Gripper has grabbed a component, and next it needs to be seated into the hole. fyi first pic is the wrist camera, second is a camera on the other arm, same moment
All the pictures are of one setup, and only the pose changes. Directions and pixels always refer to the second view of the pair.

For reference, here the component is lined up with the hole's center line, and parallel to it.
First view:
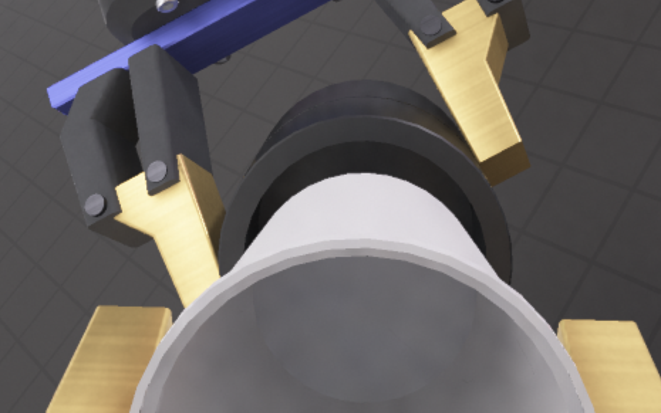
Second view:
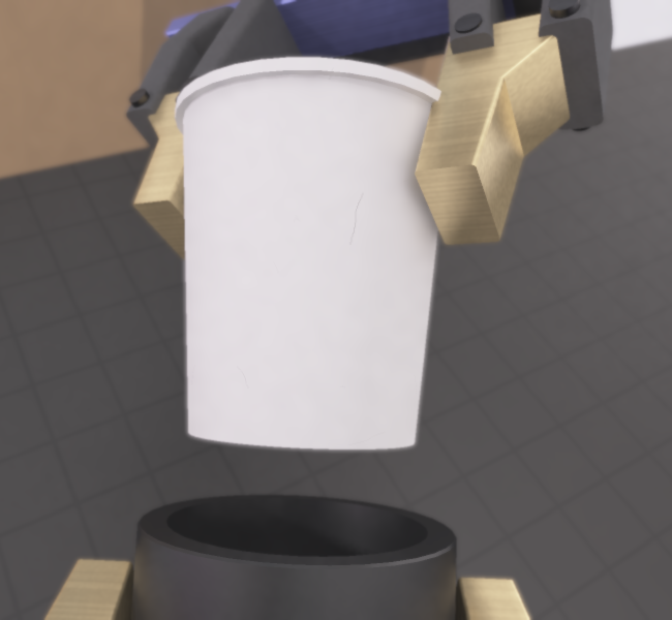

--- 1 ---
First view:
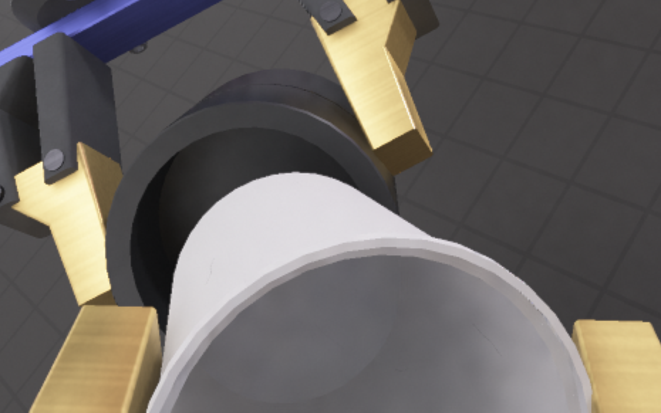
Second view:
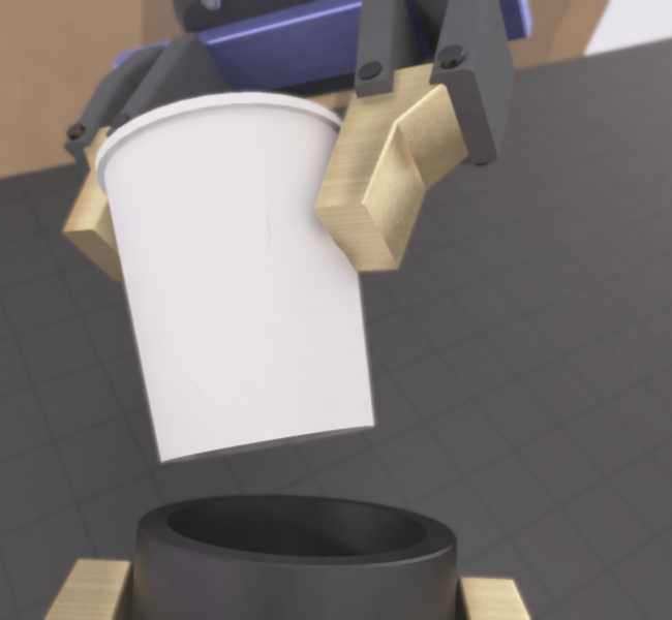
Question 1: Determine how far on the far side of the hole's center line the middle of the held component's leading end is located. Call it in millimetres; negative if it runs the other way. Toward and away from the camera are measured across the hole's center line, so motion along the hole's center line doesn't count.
+6
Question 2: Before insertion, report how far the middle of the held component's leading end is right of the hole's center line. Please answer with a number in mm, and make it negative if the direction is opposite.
-6
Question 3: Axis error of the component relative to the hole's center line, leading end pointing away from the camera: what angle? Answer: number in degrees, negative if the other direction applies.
-7
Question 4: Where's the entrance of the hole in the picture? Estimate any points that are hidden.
[297, 522]
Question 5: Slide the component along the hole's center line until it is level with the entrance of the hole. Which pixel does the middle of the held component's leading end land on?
[265, 513]
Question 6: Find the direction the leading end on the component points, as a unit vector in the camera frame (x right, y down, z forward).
[0.17, 0.96, -0.22]

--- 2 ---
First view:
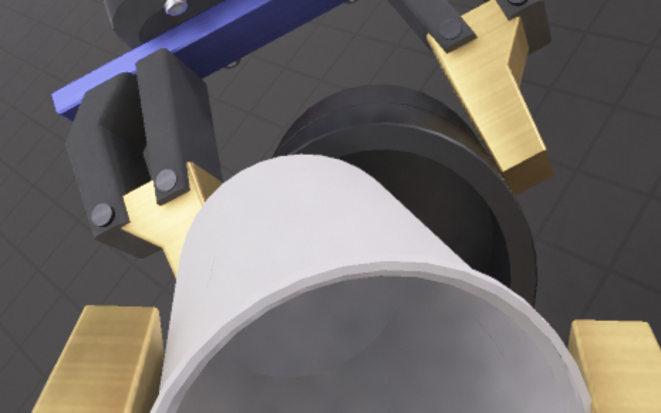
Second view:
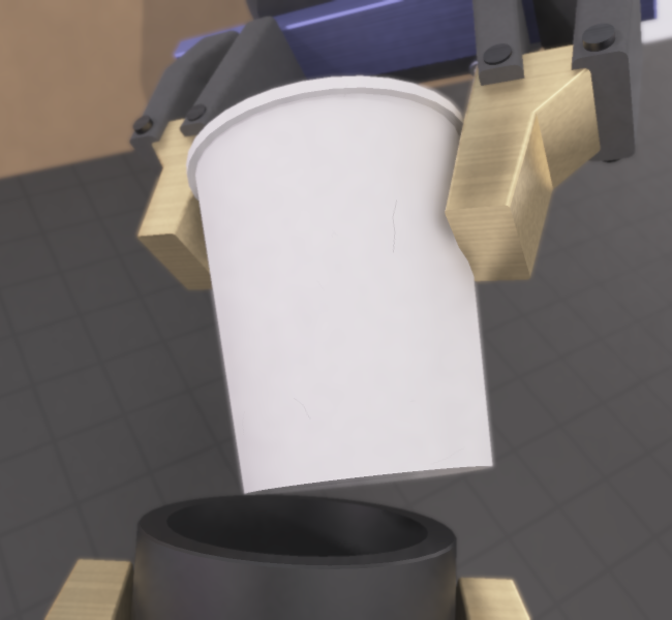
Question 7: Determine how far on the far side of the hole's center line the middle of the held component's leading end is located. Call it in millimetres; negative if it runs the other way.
-10
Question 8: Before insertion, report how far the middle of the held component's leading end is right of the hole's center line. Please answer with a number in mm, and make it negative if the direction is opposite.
+12
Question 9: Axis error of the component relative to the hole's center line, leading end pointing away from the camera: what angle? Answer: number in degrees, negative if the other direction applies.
-11
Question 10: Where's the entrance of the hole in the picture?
[297, 522]
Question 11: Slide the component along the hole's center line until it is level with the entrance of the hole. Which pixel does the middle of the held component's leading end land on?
[365, 539]
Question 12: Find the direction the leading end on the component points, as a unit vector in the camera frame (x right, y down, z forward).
[0.10, 0.95, -0.29]

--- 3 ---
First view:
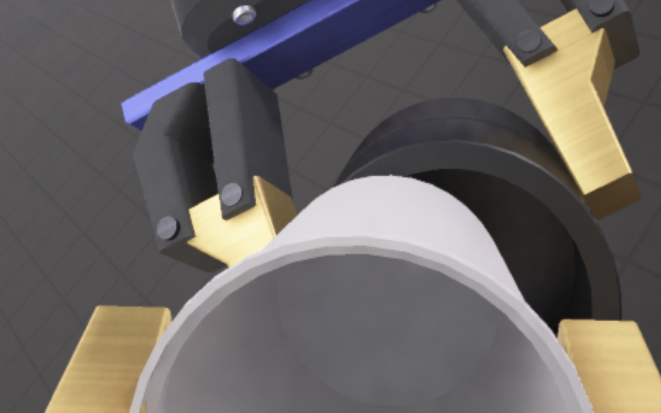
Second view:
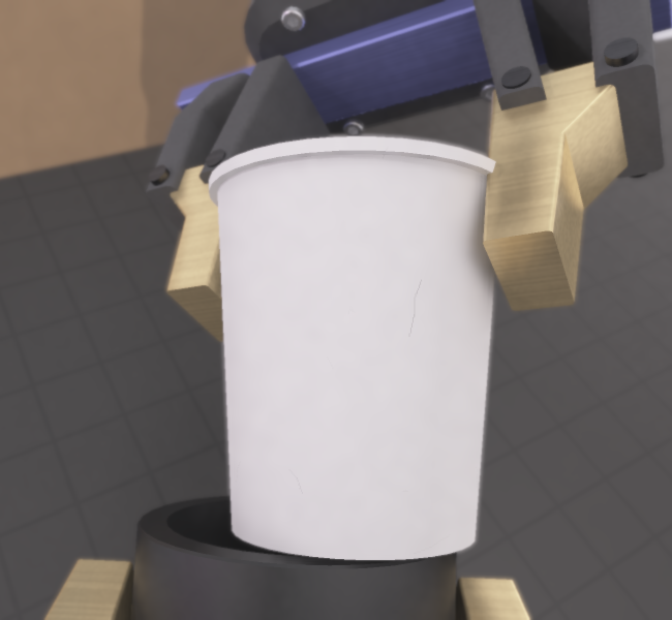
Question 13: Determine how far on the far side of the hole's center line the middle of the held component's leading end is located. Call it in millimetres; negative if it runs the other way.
-6
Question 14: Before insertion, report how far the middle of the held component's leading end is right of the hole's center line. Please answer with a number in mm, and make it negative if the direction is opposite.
+9
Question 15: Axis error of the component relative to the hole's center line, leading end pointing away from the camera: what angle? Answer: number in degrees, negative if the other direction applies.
-1
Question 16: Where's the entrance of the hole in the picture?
[297, 522]
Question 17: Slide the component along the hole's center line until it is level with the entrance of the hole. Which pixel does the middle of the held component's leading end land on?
[351, 532]
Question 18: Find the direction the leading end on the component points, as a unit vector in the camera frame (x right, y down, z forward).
[-0.02, 0.99, -0.11]

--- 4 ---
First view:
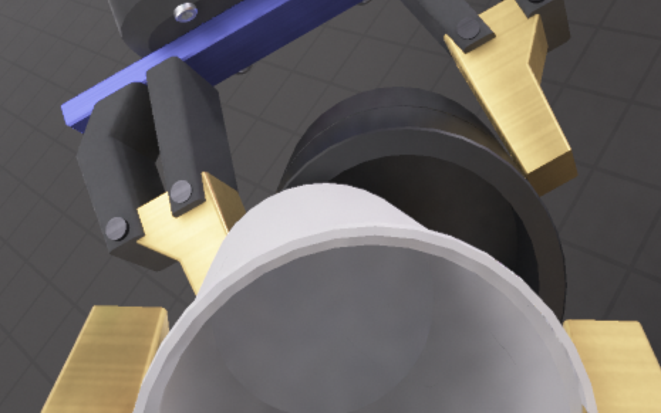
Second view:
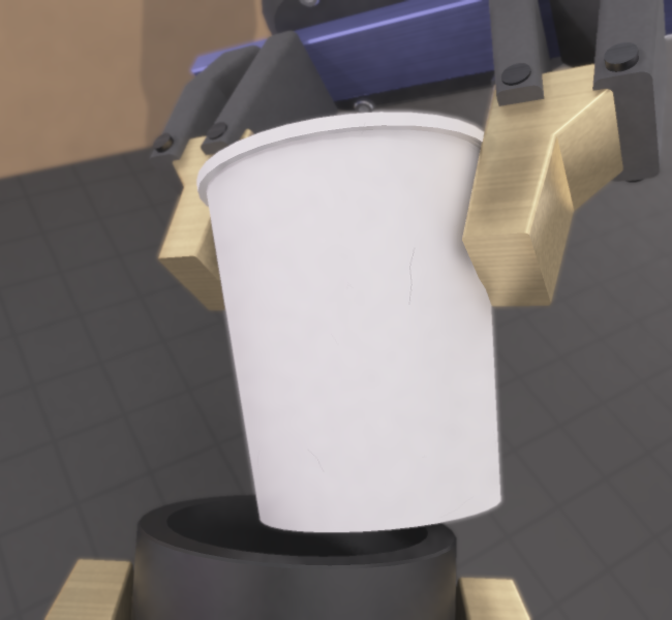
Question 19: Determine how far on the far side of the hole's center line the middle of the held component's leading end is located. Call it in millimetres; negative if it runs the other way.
-5
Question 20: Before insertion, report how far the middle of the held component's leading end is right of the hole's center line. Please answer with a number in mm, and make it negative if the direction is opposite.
+14
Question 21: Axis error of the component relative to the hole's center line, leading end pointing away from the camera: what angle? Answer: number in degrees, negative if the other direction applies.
-1
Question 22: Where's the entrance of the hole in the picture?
[297, 522]
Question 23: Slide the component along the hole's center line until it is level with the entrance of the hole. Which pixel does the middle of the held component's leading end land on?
[377, 533]
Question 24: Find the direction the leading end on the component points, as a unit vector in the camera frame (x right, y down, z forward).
[0.10, 0.99, -0.13]
